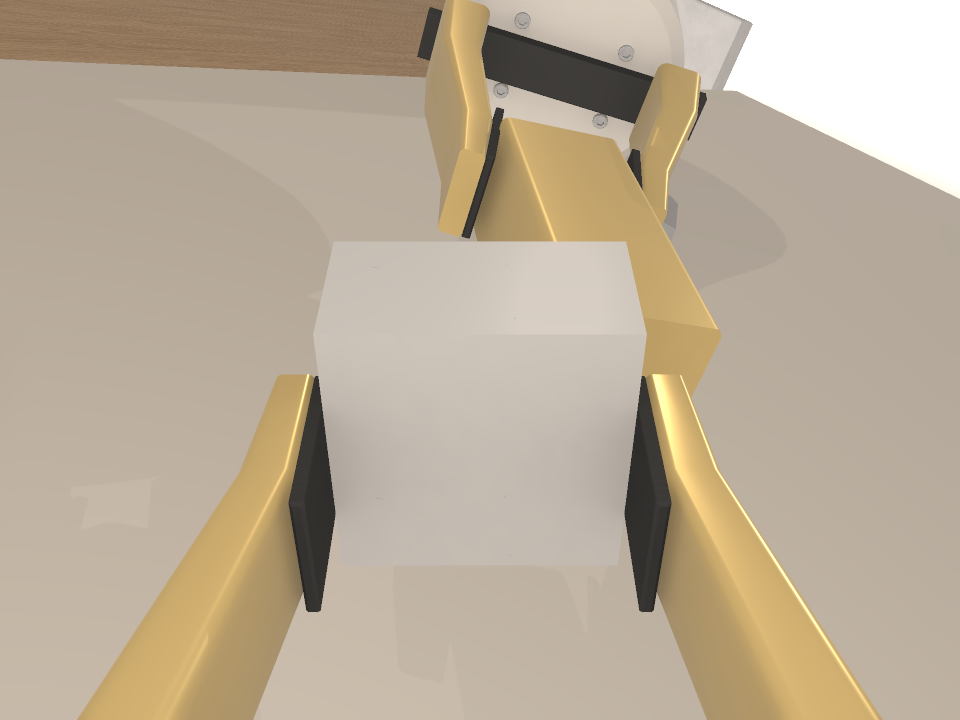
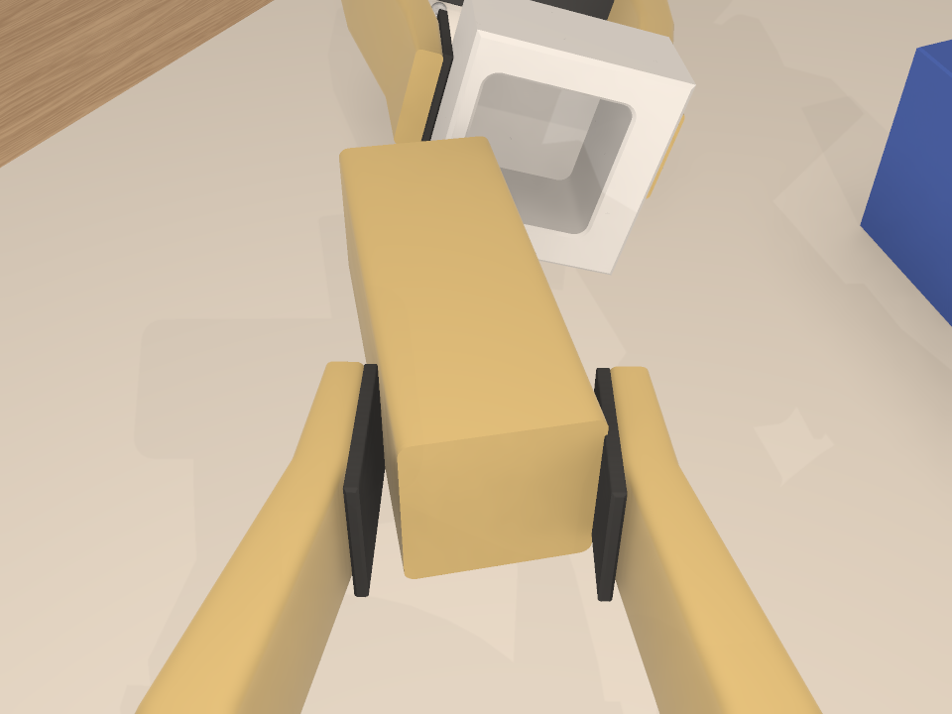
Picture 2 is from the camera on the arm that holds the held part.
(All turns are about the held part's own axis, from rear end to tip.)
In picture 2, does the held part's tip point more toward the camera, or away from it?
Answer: away

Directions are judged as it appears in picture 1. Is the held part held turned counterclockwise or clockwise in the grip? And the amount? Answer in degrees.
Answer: 0°
